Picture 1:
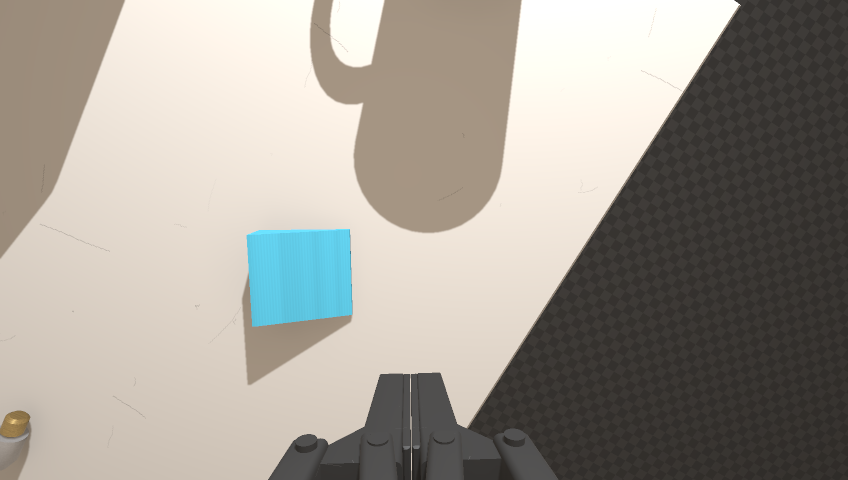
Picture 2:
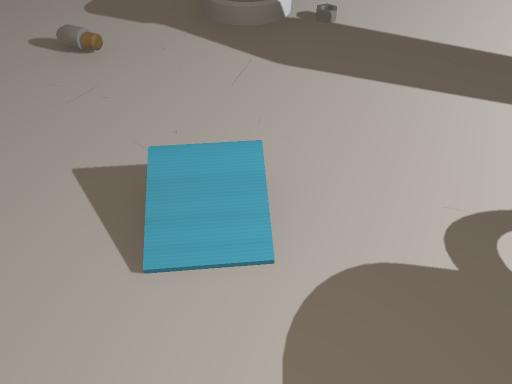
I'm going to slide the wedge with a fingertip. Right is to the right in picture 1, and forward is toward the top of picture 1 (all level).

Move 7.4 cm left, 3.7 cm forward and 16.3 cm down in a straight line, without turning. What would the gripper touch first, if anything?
The wedge
